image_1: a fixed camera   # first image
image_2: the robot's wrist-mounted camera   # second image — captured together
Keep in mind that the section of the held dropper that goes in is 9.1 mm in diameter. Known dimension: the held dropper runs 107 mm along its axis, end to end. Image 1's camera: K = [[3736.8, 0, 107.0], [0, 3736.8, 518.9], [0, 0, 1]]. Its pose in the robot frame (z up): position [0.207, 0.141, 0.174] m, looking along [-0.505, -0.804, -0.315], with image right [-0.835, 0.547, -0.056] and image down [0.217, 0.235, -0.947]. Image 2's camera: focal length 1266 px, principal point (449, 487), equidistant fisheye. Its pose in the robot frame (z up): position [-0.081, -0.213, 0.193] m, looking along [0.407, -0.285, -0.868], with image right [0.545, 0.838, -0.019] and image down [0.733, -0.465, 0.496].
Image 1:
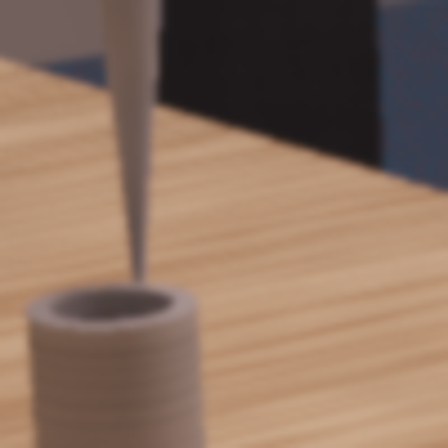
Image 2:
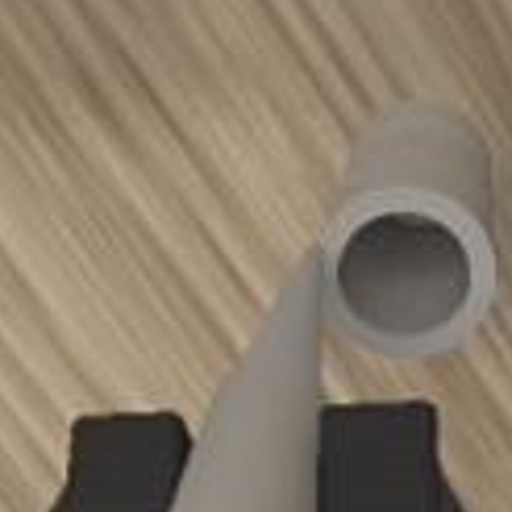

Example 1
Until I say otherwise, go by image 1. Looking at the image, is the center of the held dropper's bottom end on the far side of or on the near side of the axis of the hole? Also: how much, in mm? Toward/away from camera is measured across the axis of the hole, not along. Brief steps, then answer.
Image 1: tip at (139, 280), hole at (111, 305)
Image 2: tip at (314, 247), hole at (404, 275)
Let g be the gap along the axis, d the offset away from image 1's camera, and s the offset to the right in image 1
s ≈ 3.7 mm
In image 1 it looks 2.9 mm out along the axis: 0.97 g + 0.26 d = 2.9
In image 2 it looks -11.1 mm across the axis (right is positive): -0.99 d - 0.16 s = -11.1
Solving: g = 0.1 mm, d = 10.6 mm
Final answer: far side, 10.6 mm
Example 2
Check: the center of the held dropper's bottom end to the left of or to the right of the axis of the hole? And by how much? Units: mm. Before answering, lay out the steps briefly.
Tip at (139, 280), hole at (111, 305)
Gap along the axis ≈ 0.2 mm
Pushed straight in, it lands at (139, 282)
Its miss has a component of 28.9 px right
Scale that way ≈ 7.73 px/mm
Offset = 28.9 / 7.73 = 3.7 mm
Final answer: right, 3.7 mm
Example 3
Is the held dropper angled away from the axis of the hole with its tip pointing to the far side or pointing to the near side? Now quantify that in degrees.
far side, 2°
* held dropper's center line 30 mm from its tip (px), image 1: (130, 55)
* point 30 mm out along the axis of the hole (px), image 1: (98, 74)
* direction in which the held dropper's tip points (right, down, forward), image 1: [0.04, 0.94, 0.35]
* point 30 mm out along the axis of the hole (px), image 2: (388, 379)
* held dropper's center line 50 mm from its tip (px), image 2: (265, 432)
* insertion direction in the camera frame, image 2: [0.02, -0.50, 0.87]
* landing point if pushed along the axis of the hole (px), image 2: (314, 247)
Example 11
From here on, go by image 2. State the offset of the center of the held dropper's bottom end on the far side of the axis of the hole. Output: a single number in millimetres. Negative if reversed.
-0.8
